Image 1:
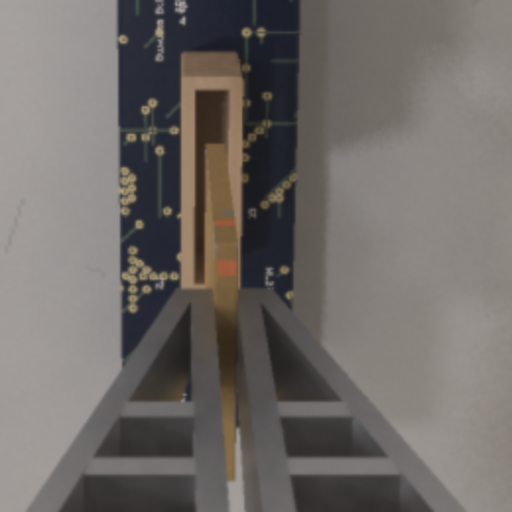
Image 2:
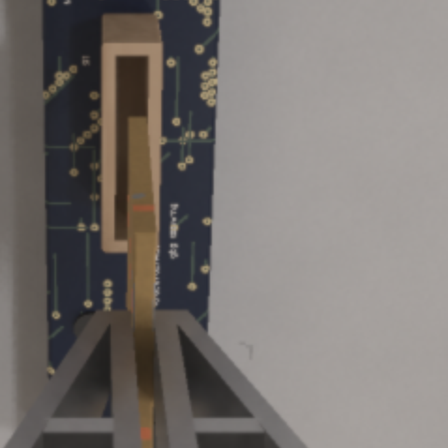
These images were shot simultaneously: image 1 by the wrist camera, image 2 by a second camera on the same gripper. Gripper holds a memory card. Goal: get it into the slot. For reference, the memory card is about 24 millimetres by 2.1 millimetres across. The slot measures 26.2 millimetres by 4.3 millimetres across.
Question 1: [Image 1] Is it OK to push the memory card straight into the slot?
Yes. It's lined up and straight, so guide it straight in.
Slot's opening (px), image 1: (211, 189)
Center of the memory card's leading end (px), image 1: (214, 243)
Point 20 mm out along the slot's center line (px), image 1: (215, 243)
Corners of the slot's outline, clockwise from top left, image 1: (194, 89), (229, 89), (227, 284), (194, 284)
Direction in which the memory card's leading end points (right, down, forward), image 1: [-0.01, -0.29, 0.96]
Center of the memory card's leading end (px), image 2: (136, 212)
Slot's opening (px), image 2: (131, 150)
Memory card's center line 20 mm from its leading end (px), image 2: (140, 289)
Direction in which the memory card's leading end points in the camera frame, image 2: [0.01, -0.38, 0.92]
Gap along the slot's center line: 20.0 mm
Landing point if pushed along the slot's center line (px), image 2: (132, 150)
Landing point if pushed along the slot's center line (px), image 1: (210, 189)
